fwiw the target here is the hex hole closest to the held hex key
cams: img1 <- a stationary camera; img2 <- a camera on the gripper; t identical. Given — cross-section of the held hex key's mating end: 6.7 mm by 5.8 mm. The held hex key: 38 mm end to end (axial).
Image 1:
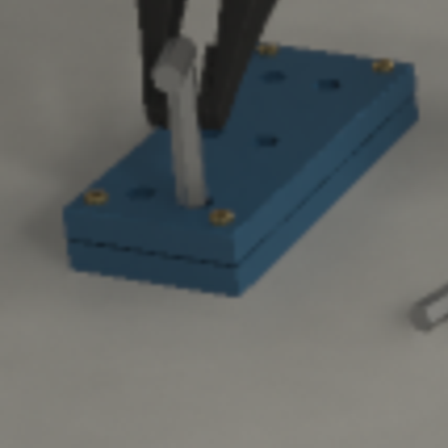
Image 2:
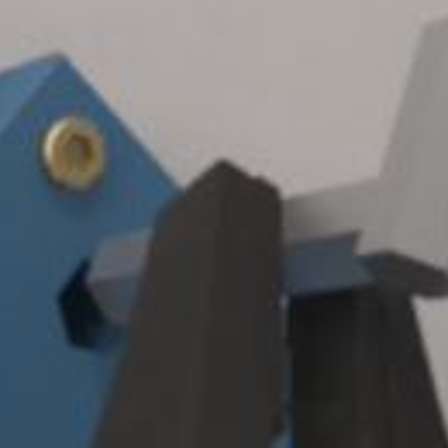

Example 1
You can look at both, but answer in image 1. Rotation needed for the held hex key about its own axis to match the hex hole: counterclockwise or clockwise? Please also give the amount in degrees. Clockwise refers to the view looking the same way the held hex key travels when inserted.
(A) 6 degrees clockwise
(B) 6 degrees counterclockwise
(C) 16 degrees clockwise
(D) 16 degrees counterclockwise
C

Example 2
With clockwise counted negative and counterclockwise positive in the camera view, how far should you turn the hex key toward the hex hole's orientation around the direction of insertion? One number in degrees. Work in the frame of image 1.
-16°

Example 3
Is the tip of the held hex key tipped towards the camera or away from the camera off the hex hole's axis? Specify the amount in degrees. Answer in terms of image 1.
Away, 1 degree

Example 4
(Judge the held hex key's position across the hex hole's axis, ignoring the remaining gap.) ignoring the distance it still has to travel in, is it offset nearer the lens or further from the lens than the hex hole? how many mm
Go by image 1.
nearer the lens, 2 mm

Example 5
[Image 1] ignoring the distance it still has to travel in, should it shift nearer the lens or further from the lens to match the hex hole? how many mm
further from the lens, 2 mm
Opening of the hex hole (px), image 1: (197, 202)
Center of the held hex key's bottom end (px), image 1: (192, 202)
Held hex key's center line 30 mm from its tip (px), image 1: (181, 75)
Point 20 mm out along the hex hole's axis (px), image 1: (188, 118)
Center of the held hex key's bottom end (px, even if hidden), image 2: (122, 279)
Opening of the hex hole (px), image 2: (96, 307)
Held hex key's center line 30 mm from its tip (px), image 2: (374, 231)
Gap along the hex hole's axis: 1 mm
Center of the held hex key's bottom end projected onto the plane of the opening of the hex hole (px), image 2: (115, 280)
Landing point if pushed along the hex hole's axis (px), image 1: (193, 207)
